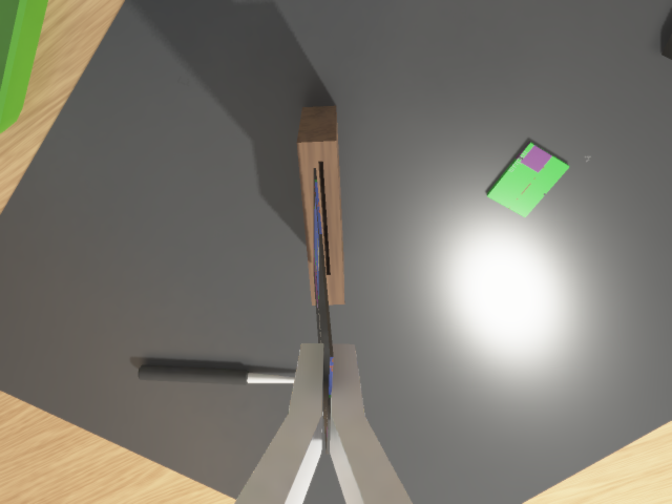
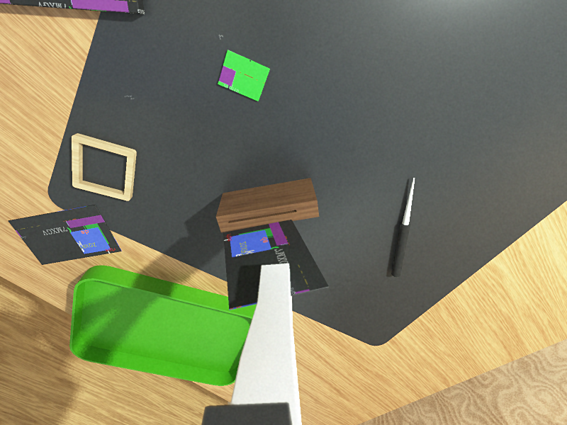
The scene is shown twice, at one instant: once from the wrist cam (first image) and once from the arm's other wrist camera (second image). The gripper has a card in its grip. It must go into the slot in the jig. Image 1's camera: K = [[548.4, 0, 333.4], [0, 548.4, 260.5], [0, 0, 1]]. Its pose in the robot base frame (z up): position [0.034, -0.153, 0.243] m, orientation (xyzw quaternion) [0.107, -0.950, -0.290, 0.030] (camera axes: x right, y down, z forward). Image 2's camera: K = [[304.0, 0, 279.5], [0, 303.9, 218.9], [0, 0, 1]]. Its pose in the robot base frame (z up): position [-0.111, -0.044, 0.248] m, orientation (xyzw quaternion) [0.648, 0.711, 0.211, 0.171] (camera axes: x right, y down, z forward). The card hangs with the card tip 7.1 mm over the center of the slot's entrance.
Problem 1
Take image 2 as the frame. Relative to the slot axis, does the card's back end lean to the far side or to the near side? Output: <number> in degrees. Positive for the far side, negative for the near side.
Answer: -7
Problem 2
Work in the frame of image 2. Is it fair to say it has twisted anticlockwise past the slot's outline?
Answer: No
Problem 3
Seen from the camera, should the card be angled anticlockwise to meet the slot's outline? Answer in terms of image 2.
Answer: Yes
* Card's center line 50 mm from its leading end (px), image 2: (268, 261)
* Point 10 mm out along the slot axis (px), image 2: (261, 223)
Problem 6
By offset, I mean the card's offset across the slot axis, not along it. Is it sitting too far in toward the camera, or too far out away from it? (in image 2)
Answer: Too far out away from it
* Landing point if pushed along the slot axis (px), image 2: (258, 221)
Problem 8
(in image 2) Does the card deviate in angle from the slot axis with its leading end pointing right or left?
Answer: Left
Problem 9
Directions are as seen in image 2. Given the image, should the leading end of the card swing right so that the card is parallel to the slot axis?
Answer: Yes
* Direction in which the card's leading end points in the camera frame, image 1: [-0.08, -0.70, 0.71]
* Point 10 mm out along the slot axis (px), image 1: (324, 234)
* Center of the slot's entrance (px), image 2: (262, 216)
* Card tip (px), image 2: (257, 226)
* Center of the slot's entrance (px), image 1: (324, 221)
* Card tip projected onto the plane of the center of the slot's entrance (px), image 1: (315, 214)
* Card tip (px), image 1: (314, 222)
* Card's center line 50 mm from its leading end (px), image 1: (322, 317)
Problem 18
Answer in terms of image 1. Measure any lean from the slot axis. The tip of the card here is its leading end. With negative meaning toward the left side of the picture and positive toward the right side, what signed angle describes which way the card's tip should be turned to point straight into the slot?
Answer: +5°
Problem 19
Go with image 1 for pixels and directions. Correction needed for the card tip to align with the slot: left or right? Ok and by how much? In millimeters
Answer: Right, 4.3 mm
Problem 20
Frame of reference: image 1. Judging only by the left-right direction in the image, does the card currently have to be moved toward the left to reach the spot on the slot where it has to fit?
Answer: No
